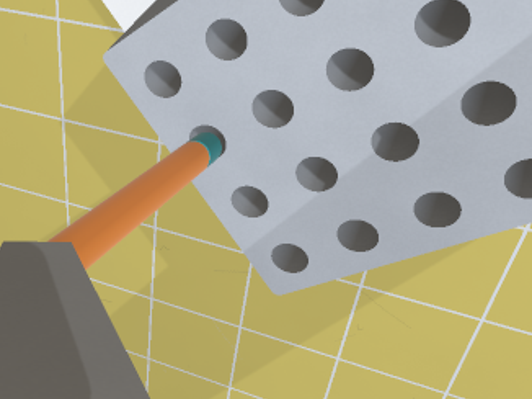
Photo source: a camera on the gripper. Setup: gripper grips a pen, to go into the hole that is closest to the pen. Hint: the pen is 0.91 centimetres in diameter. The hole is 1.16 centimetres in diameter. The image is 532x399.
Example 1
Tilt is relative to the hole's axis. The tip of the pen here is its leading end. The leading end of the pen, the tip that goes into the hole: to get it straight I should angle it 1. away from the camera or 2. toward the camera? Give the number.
2
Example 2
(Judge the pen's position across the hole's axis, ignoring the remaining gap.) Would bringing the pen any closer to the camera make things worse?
Yes
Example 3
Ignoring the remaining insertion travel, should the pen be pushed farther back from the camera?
Yes.
